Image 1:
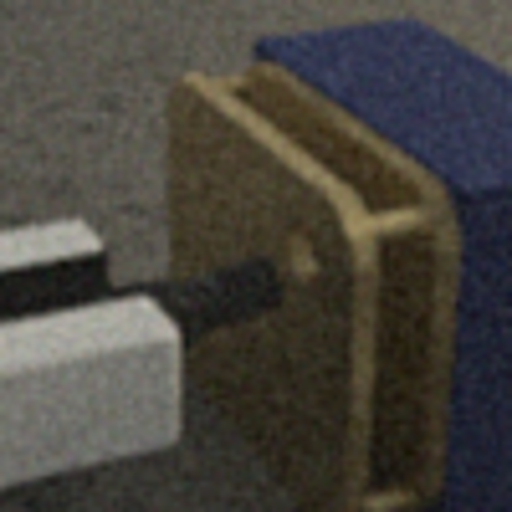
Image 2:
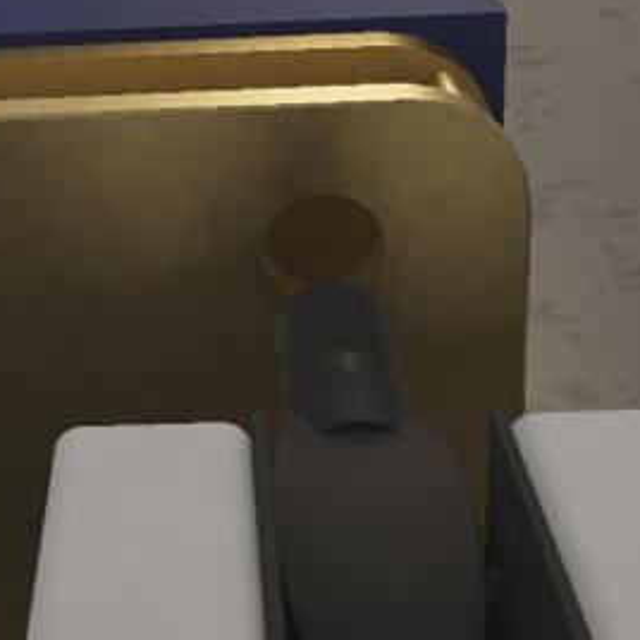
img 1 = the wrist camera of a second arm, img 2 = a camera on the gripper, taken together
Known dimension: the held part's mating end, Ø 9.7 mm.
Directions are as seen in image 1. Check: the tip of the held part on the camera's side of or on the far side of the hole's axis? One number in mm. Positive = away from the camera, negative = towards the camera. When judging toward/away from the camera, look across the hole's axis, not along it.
2.1
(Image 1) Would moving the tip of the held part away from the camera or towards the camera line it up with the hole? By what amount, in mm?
2.1 mm towards
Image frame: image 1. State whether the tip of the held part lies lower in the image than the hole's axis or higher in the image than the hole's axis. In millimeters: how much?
3.8 mm lower
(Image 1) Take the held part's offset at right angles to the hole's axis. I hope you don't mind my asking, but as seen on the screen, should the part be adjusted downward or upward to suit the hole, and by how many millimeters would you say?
Upward, 3.8 mm
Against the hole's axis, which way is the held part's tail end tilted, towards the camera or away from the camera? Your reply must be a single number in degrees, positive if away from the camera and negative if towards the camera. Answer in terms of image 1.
3
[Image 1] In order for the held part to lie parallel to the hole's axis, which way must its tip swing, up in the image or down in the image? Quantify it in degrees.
7 deg down
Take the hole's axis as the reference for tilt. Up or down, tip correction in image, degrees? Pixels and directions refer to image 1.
Down 7°
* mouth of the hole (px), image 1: (302, 251)
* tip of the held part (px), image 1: (271, 280)
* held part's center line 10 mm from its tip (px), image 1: (218, 298)
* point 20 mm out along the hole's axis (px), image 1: (194, 272)
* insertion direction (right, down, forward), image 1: [0.89, -0.18, 0.42]
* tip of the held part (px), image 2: (331, 324)
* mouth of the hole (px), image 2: (324, 249)
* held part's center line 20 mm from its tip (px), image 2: (359, 485)
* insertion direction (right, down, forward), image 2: [0.03, -0.32, 0.95]
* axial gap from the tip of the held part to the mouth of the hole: 5.8 mm
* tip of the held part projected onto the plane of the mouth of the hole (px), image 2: (325, 292)
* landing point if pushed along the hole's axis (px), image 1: (302, 273)
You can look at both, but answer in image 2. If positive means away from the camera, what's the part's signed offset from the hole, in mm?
+4.3 mm
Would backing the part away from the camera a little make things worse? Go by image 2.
Yes
